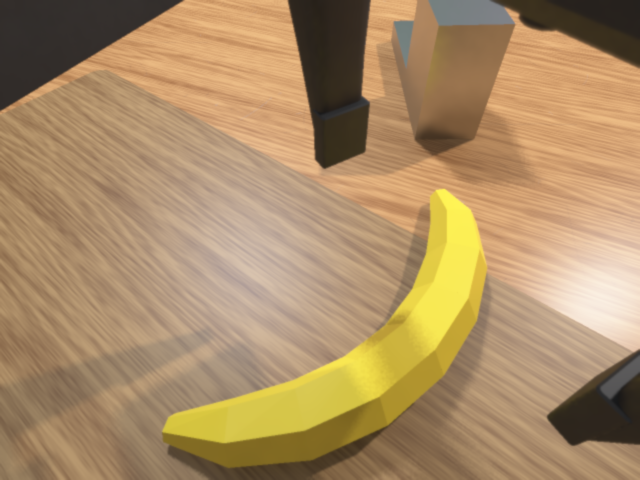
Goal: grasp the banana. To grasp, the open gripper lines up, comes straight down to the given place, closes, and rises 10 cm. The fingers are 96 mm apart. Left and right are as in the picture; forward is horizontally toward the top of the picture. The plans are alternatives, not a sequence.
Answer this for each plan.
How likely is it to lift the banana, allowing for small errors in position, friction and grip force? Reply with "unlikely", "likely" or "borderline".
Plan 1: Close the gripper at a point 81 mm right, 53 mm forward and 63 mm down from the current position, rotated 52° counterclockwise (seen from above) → unlikely
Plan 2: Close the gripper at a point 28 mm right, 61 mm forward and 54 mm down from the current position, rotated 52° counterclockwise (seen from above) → borderline
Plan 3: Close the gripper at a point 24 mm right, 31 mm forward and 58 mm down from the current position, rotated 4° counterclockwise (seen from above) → unlikely
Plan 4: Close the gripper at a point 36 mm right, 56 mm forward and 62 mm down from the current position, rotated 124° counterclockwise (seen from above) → unlikely
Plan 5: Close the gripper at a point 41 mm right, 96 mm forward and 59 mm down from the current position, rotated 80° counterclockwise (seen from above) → unlikely
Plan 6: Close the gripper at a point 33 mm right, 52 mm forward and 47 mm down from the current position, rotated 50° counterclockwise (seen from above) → unlikely
